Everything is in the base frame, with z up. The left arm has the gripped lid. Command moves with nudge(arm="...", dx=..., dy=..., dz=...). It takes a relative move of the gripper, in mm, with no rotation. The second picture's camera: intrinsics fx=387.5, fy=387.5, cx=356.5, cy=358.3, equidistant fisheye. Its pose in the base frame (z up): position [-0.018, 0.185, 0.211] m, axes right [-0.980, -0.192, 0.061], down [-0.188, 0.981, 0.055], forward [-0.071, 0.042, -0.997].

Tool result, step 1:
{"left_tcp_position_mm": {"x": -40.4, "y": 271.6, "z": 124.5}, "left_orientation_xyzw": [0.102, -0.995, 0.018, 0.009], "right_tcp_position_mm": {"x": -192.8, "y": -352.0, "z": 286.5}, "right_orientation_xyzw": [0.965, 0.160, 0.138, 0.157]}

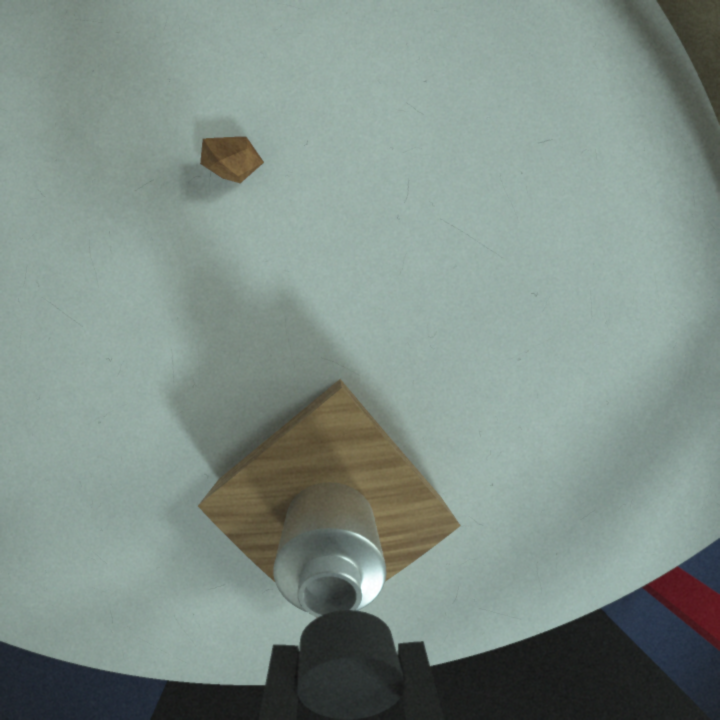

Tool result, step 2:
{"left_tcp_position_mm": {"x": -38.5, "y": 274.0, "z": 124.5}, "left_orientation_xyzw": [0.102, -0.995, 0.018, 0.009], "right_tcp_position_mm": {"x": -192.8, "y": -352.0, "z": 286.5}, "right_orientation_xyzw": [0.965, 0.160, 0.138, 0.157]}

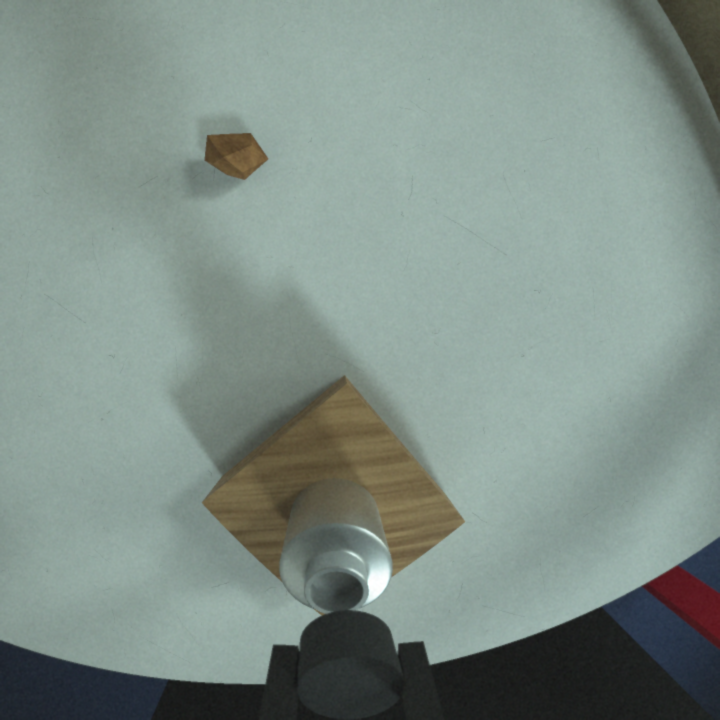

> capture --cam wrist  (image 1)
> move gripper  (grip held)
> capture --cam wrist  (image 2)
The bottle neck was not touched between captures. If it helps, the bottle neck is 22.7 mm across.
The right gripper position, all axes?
{"x": -192.8, "y": -352.0, "z": 286.5}
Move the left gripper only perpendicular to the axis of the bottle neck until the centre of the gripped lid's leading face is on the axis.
nudge(arm="left", dx=3.4, dy=-4.4, dz=0.0)
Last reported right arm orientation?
[0.965, 0.160, 0.138, 0.157]
